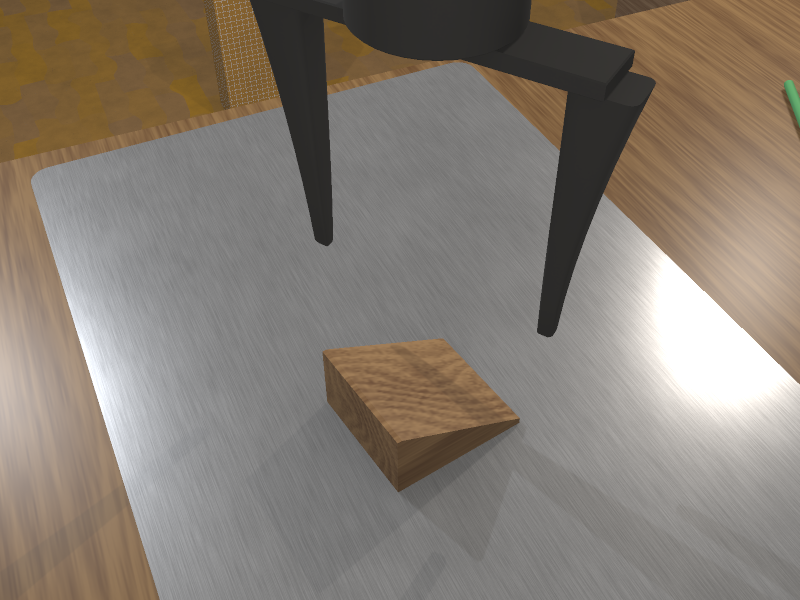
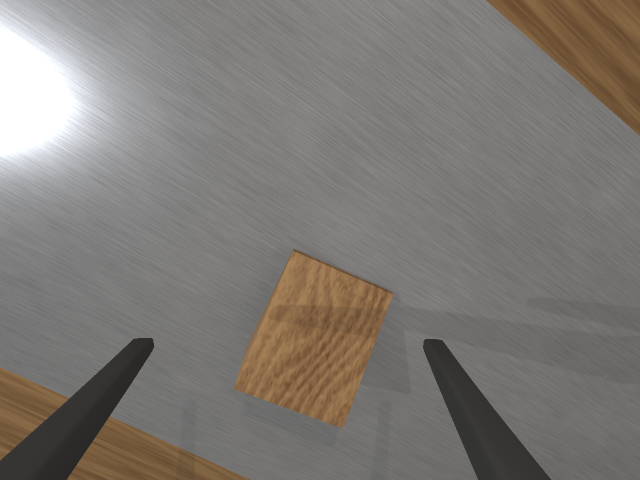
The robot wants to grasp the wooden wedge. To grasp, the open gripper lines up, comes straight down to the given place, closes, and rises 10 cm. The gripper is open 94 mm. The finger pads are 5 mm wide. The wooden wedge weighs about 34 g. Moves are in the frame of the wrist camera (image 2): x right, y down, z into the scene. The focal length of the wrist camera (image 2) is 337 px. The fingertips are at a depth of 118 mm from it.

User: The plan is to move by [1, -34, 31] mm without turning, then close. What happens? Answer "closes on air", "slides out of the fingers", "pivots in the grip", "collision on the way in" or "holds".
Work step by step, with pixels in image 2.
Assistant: Open fingertips: [191, 243] and [404, 244]
Their height above the table: 9 mm
Way in: clear.
Between the pads: nothing. They close 15 mm to the side of it.
Answer: closes on air

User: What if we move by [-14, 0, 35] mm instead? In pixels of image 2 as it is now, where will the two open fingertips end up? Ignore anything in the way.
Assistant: [160, 319] and [369, 320]

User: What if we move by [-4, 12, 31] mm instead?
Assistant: [180, 348] and [392, 349]
